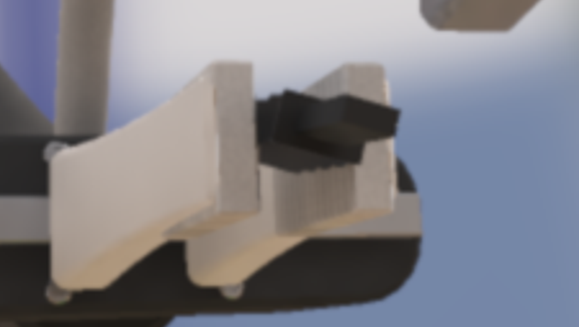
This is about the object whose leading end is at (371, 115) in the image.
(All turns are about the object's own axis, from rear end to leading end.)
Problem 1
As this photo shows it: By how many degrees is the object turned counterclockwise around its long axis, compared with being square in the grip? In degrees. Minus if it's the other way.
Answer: -15
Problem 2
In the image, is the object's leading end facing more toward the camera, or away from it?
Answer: Toward
